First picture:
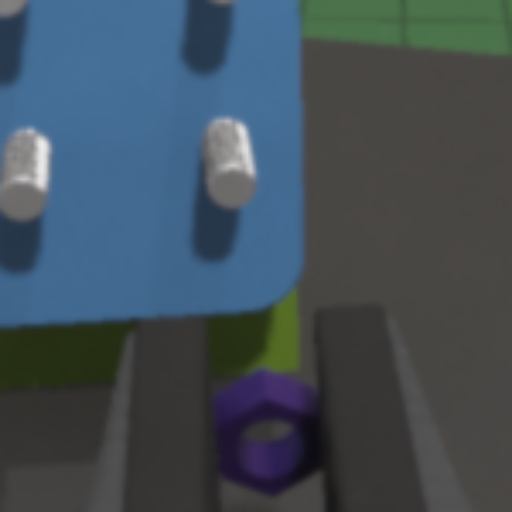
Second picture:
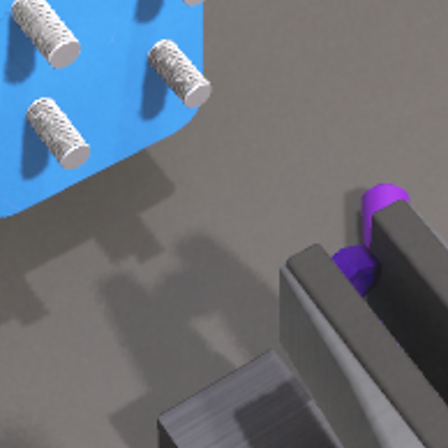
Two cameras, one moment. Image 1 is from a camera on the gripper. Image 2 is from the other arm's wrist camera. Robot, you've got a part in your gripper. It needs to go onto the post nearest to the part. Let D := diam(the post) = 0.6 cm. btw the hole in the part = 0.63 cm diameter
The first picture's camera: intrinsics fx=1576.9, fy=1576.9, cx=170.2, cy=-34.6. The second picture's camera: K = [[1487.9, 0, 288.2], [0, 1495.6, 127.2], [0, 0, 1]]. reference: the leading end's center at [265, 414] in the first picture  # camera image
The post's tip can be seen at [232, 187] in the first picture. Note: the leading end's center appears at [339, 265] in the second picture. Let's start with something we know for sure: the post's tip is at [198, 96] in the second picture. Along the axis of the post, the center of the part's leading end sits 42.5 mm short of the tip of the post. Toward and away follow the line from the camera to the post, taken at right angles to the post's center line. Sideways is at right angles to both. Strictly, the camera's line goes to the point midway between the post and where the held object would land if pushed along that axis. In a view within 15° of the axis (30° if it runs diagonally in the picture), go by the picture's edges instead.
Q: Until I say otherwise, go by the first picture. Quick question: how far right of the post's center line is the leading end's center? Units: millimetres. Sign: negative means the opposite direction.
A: -0.1
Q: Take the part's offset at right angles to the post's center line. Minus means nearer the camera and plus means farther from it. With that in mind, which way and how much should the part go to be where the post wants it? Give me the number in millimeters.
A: -0.8 mm
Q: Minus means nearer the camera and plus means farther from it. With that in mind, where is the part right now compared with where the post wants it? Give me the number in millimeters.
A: +0.8 mm
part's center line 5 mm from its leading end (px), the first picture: [270, 448]
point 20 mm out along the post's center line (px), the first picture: [245, 278]
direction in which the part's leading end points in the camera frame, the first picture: [-0.04, -0.36, 0.93]
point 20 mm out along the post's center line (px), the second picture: [262, 171]
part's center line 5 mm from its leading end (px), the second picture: [357, 287]
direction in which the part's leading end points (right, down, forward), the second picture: [-0.58, -0.65, 0.49]
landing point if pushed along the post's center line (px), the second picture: [198, 99]
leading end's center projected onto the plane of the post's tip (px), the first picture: [232, 193]
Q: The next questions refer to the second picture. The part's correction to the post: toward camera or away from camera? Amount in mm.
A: Toward camera, 0.7 mm.
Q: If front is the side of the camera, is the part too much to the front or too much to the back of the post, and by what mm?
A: Too much to the back, 0.7 mm.
